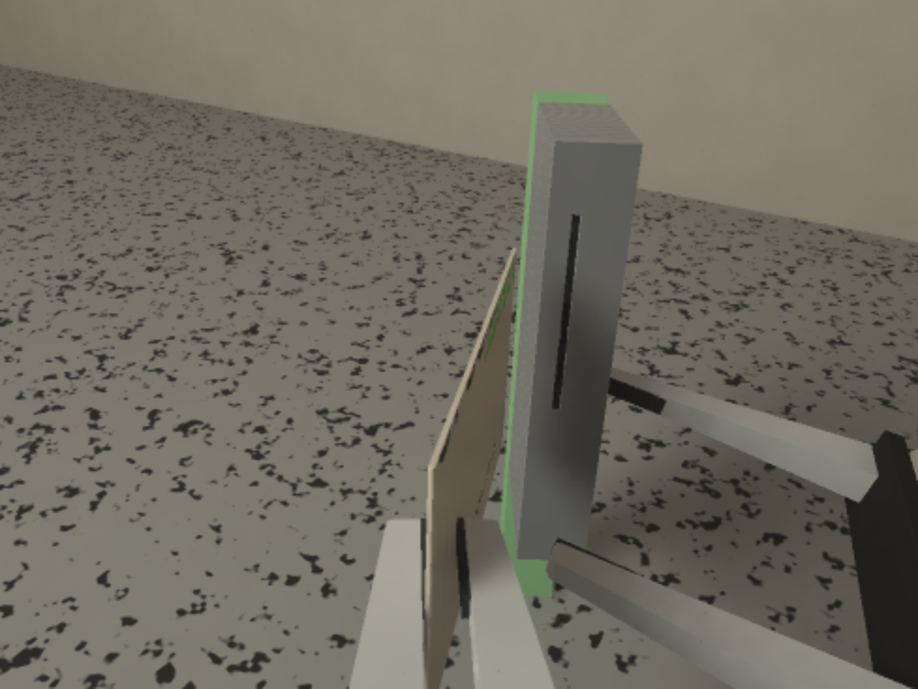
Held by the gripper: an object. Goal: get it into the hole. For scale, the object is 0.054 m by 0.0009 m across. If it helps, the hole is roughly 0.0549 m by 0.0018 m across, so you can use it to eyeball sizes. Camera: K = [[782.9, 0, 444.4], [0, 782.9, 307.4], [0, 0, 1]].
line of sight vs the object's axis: 29°
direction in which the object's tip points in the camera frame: [0.21, -0.41, 0.89]
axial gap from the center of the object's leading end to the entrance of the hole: 9.7 mm
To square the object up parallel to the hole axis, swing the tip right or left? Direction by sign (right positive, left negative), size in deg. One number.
-10
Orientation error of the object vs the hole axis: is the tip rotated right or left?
right
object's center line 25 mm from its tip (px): (491,403)
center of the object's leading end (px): (507,350)
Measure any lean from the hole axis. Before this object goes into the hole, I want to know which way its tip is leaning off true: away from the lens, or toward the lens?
Away from the lens
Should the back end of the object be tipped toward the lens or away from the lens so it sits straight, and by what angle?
Away from the lens, 3°
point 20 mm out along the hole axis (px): (575,357)
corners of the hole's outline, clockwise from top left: (572,217), (580,218), (559,408), (552,408)
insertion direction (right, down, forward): [0.02, -0.43, 0.90]
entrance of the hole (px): (565,318)
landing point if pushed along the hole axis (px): (505,332)
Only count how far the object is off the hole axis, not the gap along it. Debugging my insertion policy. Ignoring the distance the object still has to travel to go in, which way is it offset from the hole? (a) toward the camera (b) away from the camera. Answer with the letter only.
b
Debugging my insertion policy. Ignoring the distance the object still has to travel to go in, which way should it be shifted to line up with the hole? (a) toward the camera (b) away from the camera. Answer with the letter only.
a
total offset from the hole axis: 15.8 mm
